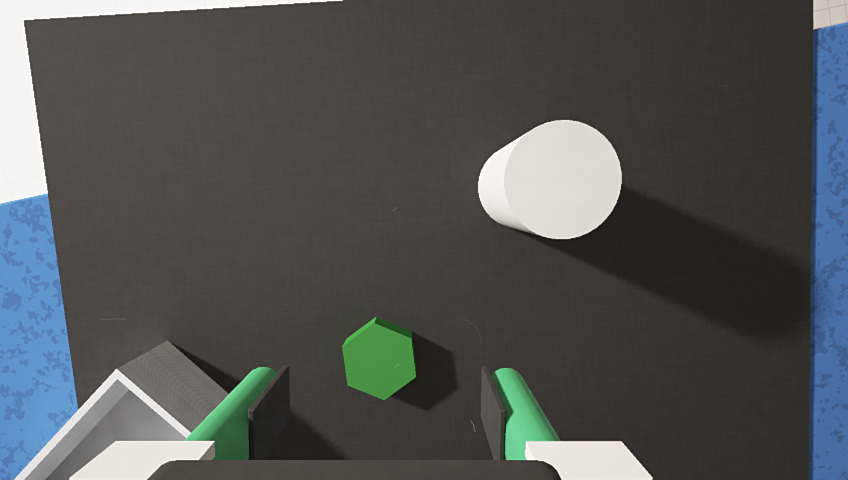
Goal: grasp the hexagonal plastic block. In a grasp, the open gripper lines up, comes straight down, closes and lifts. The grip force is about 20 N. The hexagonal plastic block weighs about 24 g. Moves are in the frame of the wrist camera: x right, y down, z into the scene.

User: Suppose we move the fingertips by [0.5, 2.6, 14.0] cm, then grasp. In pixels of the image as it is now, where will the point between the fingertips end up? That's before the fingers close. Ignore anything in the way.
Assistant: [411, 357]

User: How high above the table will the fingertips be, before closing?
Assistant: 0.5 cm

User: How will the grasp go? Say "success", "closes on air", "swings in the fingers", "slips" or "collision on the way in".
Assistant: collision on the way in

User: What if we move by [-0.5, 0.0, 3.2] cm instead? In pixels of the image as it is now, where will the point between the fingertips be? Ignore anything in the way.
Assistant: [381, 364]

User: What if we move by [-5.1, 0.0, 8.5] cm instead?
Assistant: [304, 336]

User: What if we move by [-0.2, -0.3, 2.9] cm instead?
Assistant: [386, 359]

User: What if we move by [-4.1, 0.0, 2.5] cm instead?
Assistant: [290, 369]
